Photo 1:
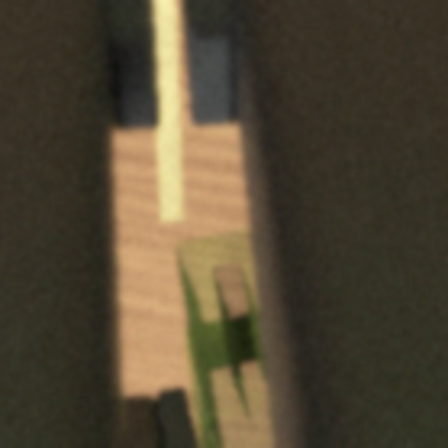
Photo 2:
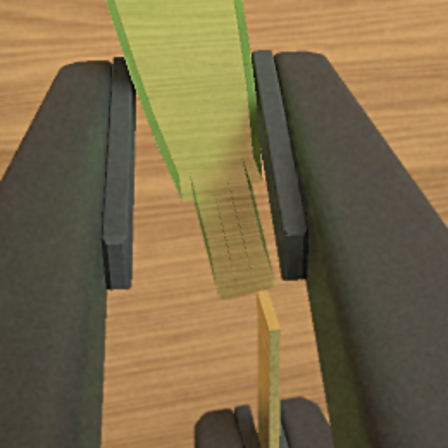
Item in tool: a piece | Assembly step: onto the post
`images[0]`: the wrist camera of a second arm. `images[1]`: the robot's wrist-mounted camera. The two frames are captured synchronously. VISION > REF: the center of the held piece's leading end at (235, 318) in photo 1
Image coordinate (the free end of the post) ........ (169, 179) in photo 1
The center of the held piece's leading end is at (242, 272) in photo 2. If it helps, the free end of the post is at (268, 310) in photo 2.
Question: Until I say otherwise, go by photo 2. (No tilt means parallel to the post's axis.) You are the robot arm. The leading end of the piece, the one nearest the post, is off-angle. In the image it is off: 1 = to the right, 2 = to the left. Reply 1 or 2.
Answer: 1

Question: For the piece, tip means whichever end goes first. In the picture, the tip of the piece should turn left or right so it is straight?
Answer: left
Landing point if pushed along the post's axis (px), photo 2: (243, 333)
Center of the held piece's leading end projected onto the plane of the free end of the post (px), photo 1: (233, 216)

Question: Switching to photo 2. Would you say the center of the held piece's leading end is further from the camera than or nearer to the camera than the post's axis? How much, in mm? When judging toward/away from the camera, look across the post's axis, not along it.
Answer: 3.8 mm nearer
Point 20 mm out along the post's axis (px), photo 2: (268, 168)

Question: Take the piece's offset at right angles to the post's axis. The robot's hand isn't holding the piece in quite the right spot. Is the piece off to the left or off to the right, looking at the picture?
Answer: It's off to the left.

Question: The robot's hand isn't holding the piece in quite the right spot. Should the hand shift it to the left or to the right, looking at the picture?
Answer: It should shift it to the right.

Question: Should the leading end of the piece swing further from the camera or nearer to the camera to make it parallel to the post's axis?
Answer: Further

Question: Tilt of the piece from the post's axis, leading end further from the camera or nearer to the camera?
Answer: Nearer
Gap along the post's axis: 8.9 mm

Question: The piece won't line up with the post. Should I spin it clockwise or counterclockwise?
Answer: Spin it 4.0° counterclockwise.
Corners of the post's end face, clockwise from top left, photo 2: (257, 292), (267, 290), (280, 328), (269, 330)
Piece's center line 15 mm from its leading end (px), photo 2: (210, 143)

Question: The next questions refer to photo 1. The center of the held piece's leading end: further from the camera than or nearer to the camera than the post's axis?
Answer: Nearer

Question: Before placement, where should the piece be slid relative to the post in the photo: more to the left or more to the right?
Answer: It should be slid more to the left.

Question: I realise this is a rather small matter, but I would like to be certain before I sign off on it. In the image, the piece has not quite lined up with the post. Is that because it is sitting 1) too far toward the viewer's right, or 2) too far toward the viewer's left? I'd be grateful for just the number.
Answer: 1
